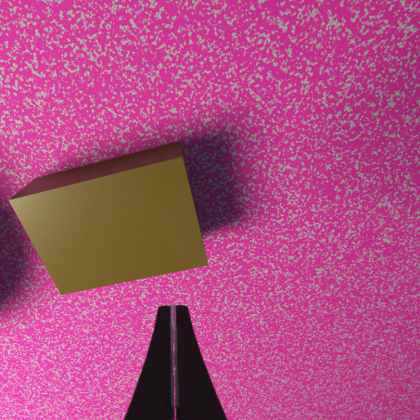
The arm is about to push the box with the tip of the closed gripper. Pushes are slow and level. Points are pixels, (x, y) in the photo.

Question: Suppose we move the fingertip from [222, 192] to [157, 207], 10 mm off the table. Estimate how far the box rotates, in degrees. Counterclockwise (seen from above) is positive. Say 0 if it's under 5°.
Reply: 0

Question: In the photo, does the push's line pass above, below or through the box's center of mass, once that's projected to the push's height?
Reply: Through it

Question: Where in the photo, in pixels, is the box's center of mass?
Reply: [118, 220]
